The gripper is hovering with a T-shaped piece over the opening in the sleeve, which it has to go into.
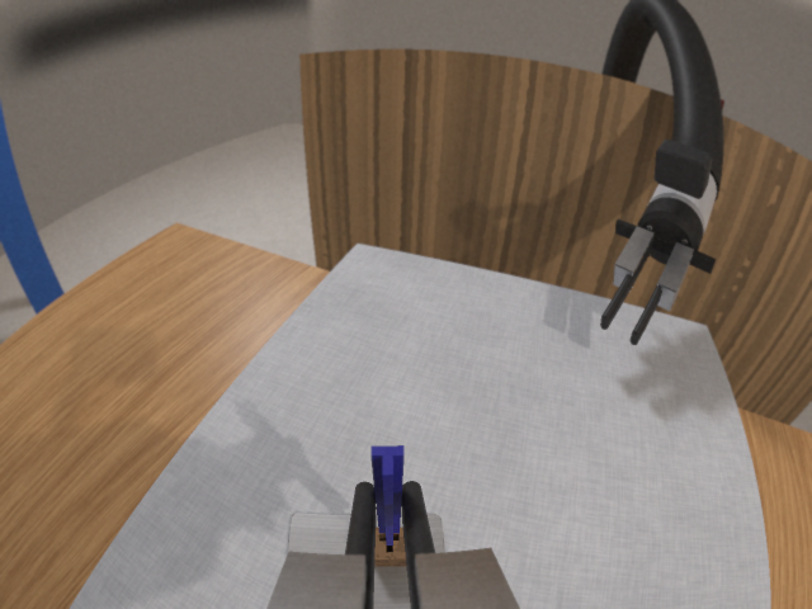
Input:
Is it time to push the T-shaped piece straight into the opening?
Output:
Yes. It's lined up and straight, so slide it straight in.
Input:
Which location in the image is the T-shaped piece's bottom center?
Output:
[389, 536]
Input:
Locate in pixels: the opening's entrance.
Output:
[389, 543]
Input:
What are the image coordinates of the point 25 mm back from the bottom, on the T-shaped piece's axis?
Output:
[389, 519]
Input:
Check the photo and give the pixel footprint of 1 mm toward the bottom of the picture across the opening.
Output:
2.0
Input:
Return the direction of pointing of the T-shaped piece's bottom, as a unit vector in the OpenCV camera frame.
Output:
[-0.03, 0.79, 0.61]
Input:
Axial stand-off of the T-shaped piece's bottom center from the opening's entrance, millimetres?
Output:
Can't tell exactly from nearly end-on: roughly 0 to 18 mm. A look from the side would help.
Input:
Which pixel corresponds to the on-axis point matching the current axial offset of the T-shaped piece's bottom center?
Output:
[389, 536]
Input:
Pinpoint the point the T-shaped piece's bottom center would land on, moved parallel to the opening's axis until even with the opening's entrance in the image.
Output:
[389, 543]
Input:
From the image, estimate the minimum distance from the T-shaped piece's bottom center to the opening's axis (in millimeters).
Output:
0.1
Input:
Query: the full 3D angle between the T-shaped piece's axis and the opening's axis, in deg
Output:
0
